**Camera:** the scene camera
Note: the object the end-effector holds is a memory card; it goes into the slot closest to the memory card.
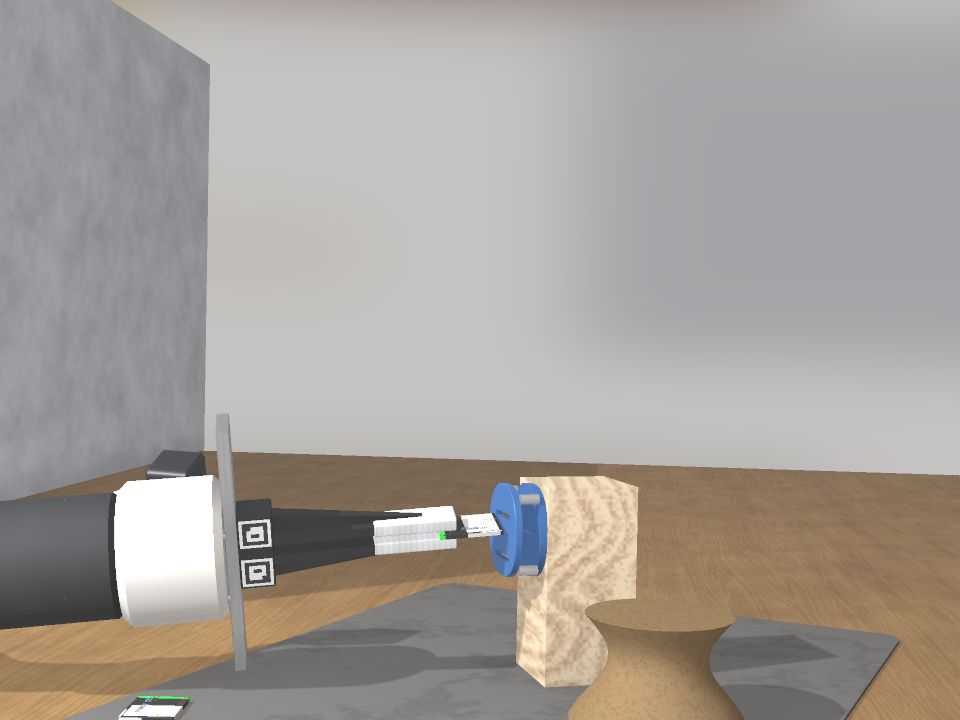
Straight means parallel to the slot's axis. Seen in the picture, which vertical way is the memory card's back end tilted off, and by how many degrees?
Down, 4°
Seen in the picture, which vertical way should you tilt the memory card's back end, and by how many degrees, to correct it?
Up, 4°
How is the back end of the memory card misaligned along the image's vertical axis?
Tilted down
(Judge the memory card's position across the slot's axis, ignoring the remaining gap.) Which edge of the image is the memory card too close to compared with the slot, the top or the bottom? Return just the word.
bottom
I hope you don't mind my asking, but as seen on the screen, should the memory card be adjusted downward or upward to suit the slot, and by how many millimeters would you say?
Upward, 4.1 mm
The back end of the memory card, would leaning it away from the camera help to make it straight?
No
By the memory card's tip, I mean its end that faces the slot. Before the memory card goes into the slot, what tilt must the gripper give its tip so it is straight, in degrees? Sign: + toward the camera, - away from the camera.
-6°
